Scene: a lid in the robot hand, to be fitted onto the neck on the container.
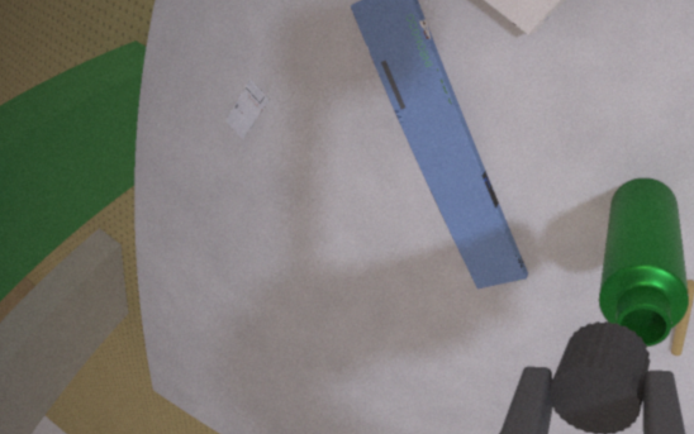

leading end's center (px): [608, 356]
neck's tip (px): [643, 327]
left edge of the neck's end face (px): [616, 325]
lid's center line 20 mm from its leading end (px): [595, 397]
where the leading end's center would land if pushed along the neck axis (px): [612, 307]

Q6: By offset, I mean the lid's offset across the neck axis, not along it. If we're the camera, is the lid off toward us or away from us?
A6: toward us

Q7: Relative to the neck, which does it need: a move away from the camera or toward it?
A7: away

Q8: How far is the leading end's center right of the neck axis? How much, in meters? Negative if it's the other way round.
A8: -0.012

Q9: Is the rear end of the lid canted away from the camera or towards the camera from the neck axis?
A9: towards

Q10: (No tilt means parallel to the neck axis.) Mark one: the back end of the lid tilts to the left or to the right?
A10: left

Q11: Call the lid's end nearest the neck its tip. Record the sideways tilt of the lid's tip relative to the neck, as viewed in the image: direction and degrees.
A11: Right, 7°
